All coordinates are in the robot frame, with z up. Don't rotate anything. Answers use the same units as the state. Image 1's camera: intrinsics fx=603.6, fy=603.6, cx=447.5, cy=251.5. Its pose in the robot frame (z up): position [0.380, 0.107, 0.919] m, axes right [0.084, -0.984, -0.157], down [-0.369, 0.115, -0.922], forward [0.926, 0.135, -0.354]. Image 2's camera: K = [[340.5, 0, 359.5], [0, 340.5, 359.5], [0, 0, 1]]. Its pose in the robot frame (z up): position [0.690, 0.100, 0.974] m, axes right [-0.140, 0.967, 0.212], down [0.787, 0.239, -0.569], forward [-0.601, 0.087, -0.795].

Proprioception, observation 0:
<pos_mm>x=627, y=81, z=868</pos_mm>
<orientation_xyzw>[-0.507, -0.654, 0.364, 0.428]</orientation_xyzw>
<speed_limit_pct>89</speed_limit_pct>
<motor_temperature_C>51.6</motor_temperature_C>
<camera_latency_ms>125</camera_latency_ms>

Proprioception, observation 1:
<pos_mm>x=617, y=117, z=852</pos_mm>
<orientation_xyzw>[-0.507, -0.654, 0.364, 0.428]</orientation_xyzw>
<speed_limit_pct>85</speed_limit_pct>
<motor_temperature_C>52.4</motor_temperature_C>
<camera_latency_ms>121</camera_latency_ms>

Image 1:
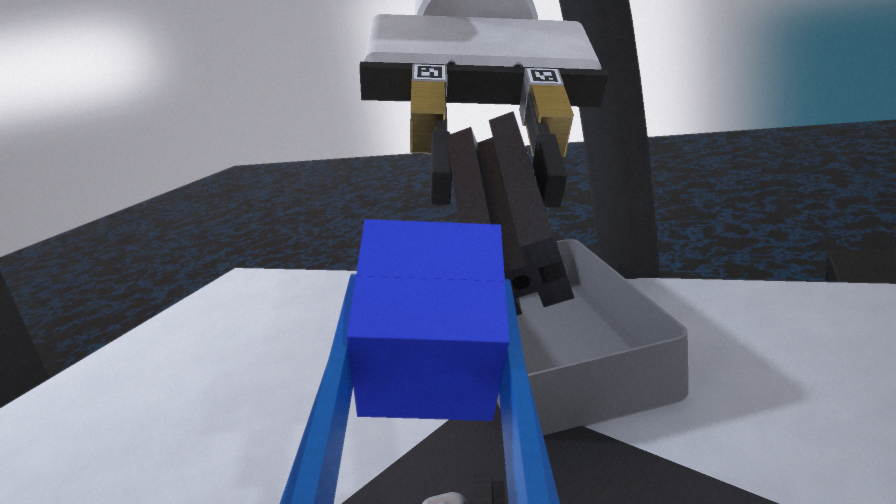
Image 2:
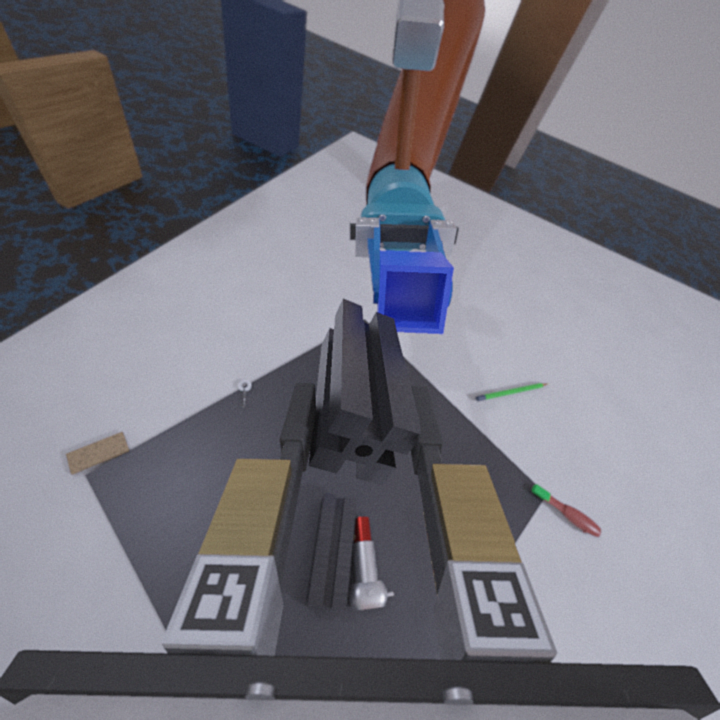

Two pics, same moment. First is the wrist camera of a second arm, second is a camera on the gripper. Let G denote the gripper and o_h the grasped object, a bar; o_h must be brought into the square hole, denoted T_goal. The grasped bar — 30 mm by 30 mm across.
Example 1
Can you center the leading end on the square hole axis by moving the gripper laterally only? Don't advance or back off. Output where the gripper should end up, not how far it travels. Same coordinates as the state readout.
x=608, y=143, z=872
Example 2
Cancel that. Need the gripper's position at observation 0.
x=627, y=81, z=868
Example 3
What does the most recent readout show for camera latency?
121 ms
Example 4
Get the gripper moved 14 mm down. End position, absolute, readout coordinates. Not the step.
x=617, y=117, z=838
